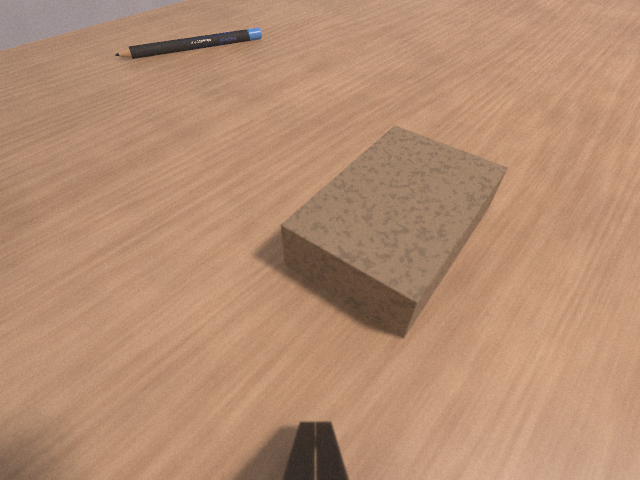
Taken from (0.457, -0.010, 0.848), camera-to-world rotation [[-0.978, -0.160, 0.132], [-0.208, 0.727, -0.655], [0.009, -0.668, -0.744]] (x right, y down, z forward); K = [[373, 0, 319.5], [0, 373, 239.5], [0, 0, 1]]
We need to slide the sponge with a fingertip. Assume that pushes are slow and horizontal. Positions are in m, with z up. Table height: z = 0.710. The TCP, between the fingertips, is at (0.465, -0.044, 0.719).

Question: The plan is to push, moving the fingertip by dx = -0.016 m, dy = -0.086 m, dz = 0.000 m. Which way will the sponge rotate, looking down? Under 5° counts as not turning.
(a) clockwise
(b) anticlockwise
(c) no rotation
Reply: c

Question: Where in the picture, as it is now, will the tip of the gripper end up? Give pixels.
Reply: (389, 239)
